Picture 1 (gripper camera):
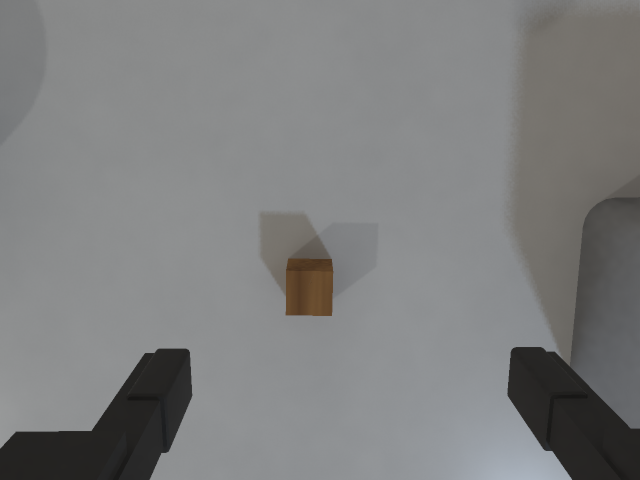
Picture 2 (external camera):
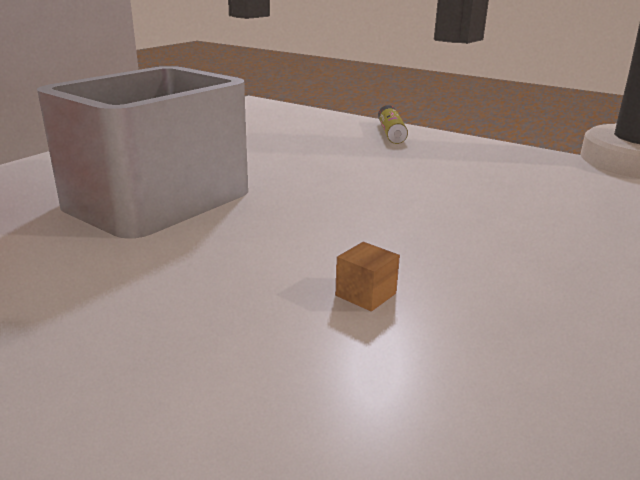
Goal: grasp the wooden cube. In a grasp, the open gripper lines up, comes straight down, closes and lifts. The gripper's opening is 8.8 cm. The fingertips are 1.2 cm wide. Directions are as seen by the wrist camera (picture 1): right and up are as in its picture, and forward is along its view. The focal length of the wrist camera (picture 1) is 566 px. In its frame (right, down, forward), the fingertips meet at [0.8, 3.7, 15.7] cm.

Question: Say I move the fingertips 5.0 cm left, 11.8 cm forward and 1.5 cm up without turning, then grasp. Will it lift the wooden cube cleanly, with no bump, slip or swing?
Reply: No.

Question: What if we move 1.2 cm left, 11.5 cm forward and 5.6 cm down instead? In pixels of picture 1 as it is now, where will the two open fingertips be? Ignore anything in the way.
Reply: [220, 434] and [403, 433]

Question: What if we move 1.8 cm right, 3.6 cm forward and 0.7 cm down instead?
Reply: [267, 370] and [526, 369]
